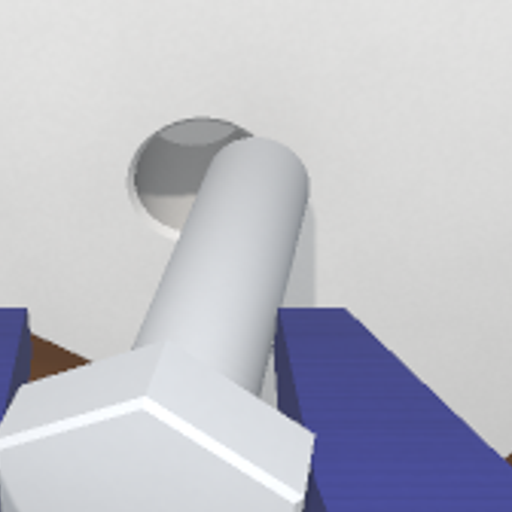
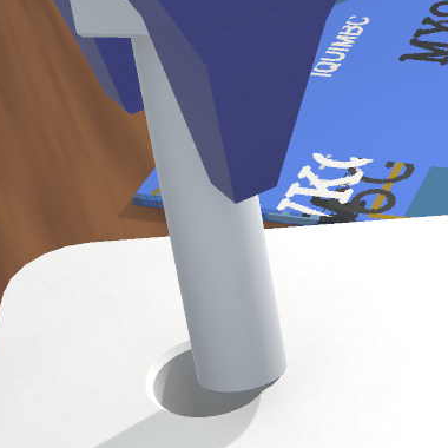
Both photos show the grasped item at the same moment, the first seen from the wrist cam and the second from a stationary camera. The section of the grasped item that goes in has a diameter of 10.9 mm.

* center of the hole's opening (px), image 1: [200, 183]
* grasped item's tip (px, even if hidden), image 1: [259, 180]
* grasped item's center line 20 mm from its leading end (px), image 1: [226, 280]
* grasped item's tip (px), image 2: [244, 380]
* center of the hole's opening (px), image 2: [209, 374]
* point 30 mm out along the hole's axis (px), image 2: [170, 172]
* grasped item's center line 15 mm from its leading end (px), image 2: [223, 267]
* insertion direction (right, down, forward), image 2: [0.04, 0.79, 0.61]
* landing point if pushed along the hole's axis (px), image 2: [246, 393]
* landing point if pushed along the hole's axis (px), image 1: [257, 169]
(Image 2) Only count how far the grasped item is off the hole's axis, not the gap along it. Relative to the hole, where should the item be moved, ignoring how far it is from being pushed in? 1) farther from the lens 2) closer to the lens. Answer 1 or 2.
1
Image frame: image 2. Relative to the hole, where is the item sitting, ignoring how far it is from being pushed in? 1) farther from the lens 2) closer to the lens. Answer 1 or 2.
2
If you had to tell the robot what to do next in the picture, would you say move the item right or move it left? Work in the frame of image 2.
I'd say move it left.
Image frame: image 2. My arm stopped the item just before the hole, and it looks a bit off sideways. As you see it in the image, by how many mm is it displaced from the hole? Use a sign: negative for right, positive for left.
-4.0 mm
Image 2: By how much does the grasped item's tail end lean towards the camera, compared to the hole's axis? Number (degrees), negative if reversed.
-14
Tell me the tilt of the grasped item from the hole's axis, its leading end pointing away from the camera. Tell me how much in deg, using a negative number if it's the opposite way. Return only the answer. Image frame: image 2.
-14
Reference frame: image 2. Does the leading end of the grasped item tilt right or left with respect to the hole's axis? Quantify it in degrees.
0°
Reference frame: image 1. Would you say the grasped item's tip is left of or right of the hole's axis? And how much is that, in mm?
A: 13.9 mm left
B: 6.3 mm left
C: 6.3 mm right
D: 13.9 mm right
C
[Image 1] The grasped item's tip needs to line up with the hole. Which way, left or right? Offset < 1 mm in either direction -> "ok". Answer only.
left
